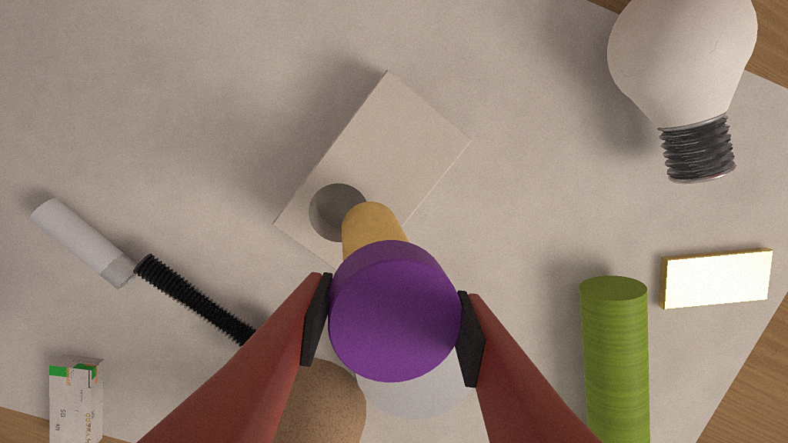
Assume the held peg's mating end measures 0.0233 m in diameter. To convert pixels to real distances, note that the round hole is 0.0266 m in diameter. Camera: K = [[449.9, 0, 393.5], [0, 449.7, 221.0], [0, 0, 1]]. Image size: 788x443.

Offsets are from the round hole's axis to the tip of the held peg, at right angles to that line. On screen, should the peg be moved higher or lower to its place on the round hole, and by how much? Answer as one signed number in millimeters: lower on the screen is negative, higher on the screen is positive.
+4 mm
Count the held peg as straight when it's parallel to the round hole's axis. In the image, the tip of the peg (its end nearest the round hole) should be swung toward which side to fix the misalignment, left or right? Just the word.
right
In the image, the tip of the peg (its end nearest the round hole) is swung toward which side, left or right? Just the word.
left
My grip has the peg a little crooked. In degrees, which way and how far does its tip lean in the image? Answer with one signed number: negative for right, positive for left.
5°
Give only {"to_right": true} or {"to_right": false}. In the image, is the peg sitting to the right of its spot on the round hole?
{"to_right": true}
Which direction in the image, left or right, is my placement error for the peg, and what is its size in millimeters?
Right, 14 mm
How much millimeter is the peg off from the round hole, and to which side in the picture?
14 mm to the right
